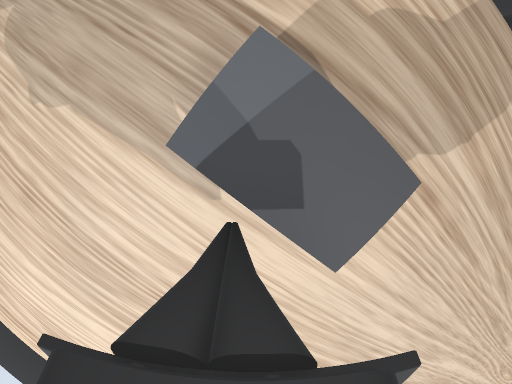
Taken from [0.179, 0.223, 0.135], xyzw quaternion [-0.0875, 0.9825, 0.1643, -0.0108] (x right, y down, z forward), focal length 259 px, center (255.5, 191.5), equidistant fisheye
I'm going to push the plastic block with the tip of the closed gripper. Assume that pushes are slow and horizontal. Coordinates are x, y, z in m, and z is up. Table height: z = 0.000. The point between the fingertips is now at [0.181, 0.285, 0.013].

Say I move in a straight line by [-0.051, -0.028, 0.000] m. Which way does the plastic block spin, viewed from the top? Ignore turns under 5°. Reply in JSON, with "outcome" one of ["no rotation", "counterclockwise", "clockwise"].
{"outcome": "counterclockwise"}
